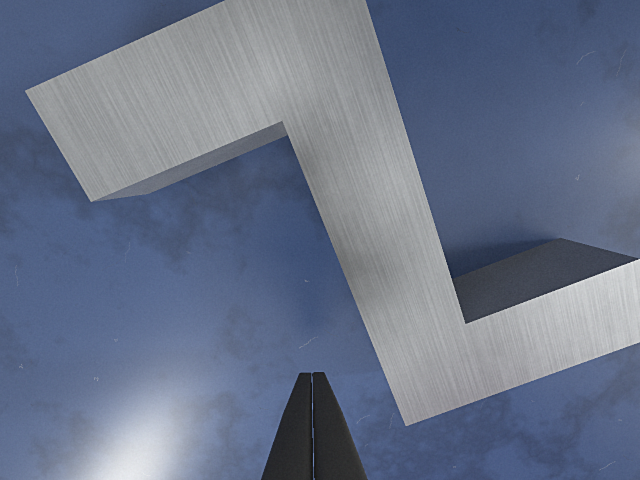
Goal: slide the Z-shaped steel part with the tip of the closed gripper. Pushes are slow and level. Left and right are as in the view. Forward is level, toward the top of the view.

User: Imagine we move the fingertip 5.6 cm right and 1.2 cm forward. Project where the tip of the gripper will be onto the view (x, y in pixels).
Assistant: (483, 347)

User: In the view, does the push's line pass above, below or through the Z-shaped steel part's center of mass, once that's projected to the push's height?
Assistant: Below it

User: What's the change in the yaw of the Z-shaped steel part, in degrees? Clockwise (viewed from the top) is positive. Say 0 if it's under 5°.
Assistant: -24
